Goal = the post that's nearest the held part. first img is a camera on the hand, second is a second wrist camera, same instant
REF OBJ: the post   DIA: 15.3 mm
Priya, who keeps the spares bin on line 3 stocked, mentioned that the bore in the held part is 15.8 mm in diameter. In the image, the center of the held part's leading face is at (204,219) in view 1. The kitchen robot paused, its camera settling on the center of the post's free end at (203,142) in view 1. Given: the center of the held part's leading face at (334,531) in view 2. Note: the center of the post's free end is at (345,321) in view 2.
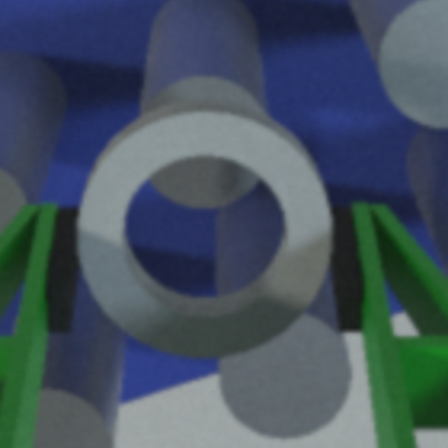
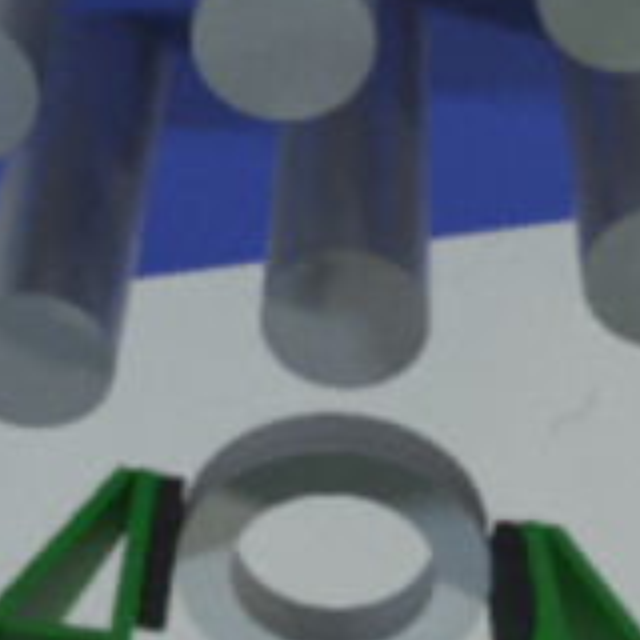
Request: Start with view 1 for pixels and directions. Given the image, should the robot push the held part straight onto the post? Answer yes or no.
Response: Yes. It's lined up and straight, so push it straight on.
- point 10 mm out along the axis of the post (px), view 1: (203,168)
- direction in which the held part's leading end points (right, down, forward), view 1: [0.00, -0.11, 0.99]
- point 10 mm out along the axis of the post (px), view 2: (342,391)
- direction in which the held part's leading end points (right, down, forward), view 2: [0.03, -0.48, 0.87]
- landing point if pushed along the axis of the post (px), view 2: (343,321)
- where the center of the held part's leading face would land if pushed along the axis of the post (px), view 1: (204,141)
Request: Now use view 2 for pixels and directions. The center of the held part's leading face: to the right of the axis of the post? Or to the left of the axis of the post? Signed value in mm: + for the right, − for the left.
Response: -0.1
